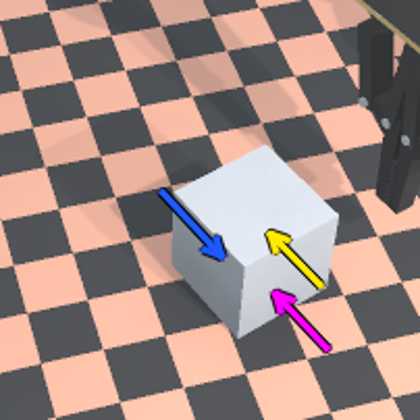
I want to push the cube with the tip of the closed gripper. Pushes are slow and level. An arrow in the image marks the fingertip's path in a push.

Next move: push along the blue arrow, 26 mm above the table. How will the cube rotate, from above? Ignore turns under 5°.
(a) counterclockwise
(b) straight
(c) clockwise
a
